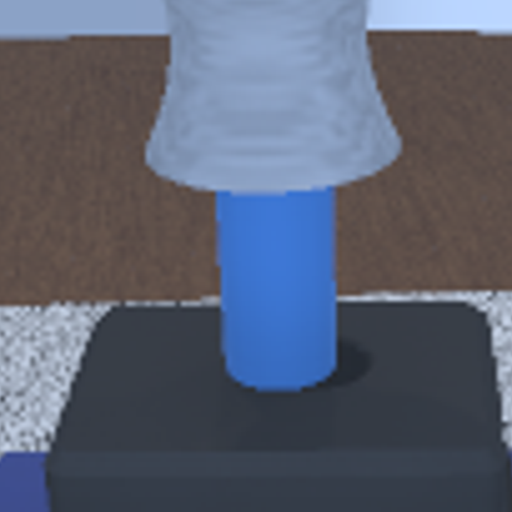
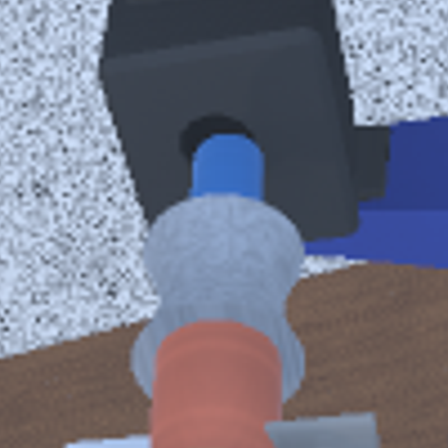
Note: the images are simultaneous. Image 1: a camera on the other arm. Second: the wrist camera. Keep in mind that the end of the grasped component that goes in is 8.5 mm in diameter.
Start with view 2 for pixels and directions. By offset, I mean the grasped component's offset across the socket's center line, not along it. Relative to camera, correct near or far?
Near
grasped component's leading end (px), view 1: [281, 365]
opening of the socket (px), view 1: [312, 361]
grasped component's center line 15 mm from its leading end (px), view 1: [273, 180]
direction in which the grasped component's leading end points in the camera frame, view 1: [0.01, 0.89, 0.46]
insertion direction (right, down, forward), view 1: [0.01, 0.89, 0.46]
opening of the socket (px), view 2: [217, 145]
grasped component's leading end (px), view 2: [228, 159]
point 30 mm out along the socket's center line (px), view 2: [206, 319]
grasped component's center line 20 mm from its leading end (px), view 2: [222, 271]
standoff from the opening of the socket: 0.1 mm
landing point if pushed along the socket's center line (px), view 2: [228, 158]
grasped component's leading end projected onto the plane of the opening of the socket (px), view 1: [281, 367]
